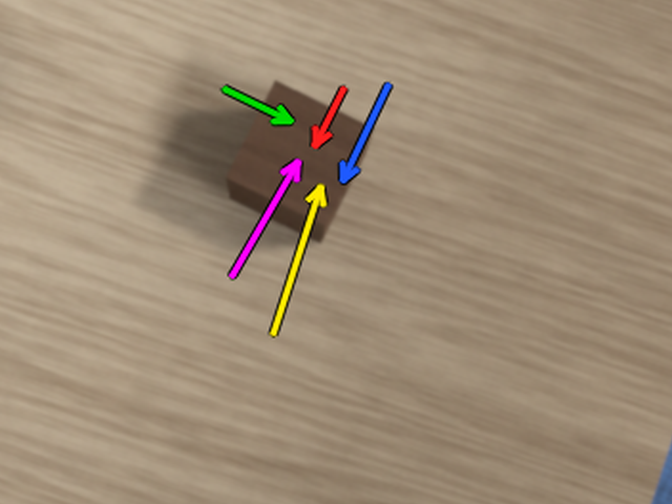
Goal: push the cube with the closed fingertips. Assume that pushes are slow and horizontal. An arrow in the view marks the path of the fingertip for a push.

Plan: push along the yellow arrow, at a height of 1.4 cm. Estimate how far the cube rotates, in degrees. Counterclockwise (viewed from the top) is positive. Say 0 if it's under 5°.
39
